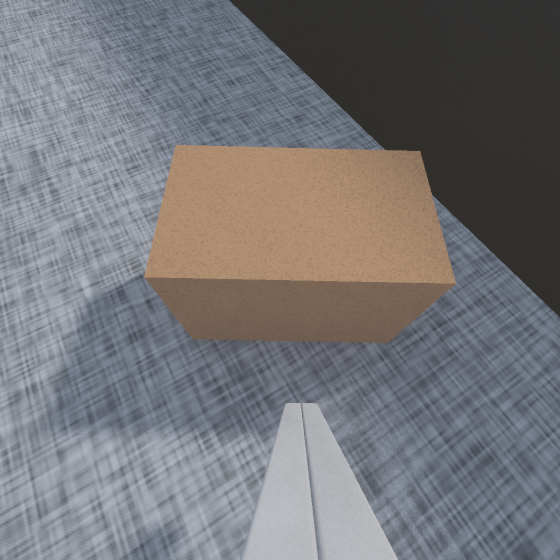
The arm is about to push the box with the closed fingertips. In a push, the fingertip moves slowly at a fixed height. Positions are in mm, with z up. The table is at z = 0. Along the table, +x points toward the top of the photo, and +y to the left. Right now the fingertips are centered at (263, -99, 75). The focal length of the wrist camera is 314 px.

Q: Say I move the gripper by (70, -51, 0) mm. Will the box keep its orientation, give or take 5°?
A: No

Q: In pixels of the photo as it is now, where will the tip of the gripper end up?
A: (402, 252)

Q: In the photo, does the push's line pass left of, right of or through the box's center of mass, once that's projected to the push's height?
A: Right of it
